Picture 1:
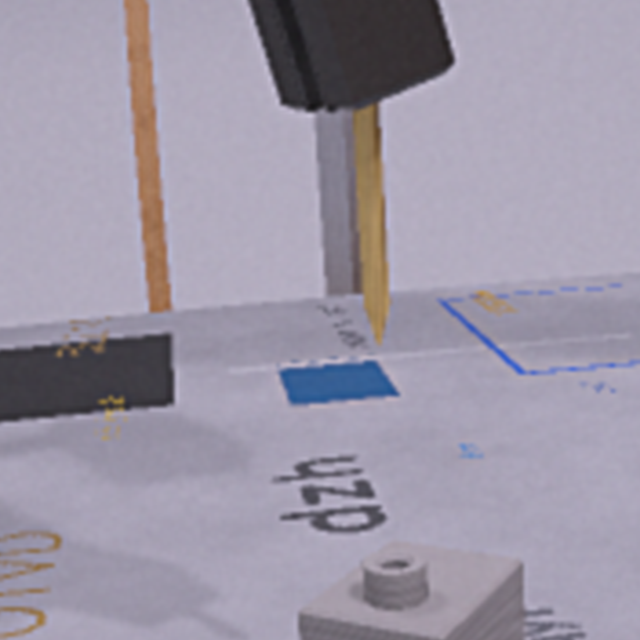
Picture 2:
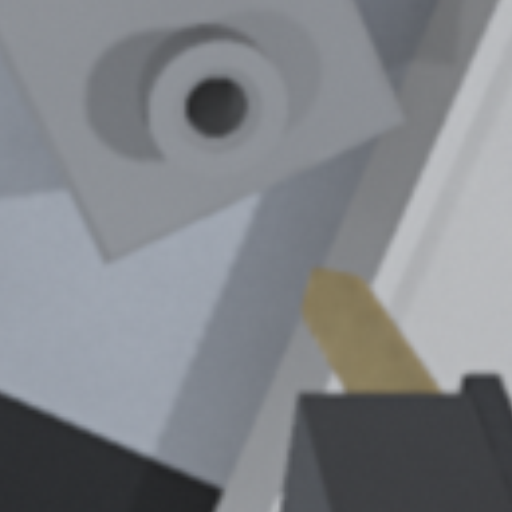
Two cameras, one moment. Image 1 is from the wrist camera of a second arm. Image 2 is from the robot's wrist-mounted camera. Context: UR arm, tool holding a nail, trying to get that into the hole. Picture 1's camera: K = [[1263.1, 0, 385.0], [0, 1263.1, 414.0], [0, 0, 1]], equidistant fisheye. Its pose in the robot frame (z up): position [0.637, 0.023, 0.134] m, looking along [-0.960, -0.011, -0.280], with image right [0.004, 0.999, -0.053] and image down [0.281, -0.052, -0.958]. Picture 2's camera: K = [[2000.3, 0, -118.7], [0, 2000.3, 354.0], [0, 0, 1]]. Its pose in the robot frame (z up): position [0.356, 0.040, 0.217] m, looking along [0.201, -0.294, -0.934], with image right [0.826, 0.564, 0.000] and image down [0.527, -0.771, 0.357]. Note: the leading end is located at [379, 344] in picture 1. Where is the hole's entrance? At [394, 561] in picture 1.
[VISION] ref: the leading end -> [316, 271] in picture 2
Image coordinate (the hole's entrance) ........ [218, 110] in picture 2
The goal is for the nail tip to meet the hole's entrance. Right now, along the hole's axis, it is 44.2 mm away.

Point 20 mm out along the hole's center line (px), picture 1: [389, 465]
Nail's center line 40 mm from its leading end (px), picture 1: [367, 129]
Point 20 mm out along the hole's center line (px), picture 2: [256, 168]
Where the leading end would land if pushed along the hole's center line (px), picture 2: [219, 119]
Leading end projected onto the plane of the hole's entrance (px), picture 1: [391, 562]
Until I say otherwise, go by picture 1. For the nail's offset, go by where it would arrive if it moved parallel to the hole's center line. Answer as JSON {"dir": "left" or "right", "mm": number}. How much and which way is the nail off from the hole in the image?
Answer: {"dir": "left", "mm": 1}
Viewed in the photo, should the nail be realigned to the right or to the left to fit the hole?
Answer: Right
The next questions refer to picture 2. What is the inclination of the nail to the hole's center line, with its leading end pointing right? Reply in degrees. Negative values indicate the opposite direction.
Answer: 0
